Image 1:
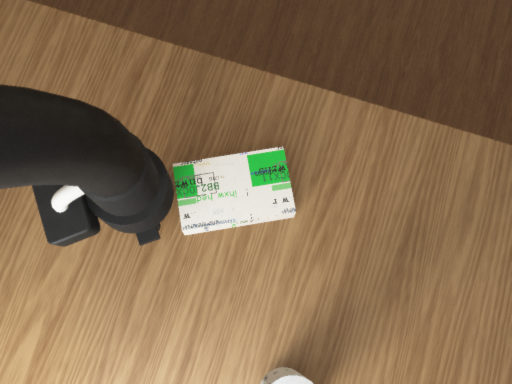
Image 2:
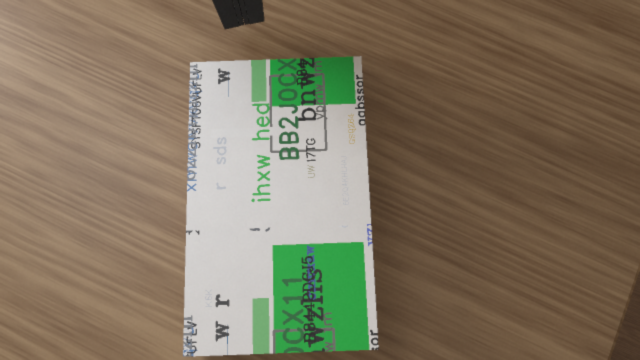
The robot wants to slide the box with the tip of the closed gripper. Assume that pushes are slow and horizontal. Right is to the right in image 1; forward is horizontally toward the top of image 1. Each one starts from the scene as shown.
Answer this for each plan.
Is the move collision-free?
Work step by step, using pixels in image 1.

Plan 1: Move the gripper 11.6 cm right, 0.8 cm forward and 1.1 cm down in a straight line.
Path of the gripper's tip: [153, 218] to [257, 214]
Height above the table: 1.6 cm to 0.5 cm
After 2.4 cm, a finger hits the box at [180, 221].
Answer: No

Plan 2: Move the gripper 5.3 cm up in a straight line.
Path of the gripper's tip: [153, 218] to [145, 208]
Height above the table: 1.6 cm to 6.8 cm
Nothing is in the way.
Answer: Yes

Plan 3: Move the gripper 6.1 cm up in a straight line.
Path of the gripper's tip: [153, 218] to [143, 206]
Height above the table: 1.6 cm to 7.7 cm
Nothing is in the way.
Answer: Yes
